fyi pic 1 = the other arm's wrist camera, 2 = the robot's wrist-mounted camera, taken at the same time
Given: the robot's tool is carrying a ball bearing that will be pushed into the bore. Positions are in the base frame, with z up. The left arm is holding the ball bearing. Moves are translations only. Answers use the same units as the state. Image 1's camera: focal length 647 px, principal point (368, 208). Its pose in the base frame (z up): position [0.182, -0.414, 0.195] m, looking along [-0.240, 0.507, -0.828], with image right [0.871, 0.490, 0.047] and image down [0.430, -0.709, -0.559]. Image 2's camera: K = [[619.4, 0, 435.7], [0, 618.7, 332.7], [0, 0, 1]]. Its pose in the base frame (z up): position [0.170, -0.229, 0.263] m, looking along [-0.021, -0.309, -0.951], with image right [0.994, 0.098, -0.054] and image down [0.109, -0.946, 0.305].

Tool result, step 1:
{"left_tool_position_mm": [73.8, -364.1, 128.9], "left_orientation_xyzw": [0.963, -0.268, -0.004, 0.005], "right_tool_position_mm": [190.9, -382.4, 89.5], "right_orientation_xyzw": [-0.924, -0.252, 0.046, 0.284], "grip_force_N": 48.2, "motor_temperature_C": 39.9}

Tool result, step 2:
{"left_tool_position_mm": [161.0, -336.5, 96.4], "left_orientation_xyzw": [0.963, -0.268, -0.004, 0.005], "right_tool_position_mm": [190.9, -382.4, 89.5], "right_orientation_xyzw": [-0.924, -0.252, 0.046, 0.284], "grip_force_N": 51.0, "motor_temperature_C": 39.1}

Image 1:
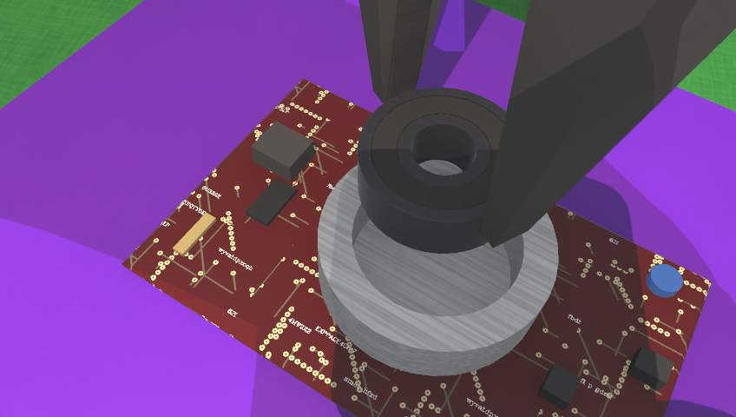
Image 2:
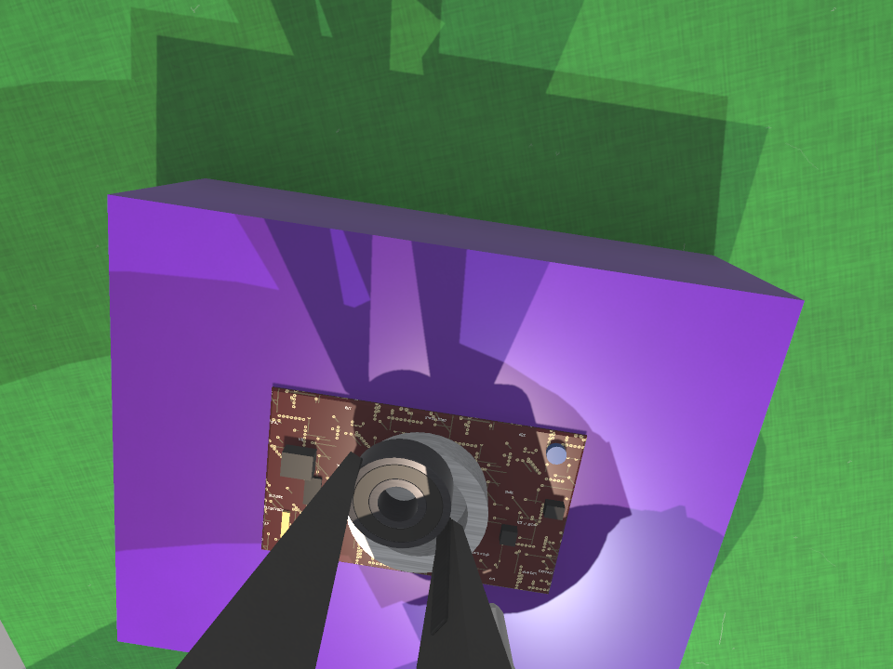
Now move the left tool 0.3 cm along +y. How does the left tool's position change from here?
[0.0, 3.0, 0.0]
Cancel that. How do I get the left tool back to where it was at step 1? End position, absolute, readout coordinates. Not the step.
[73.8, -364.1, 128.9]
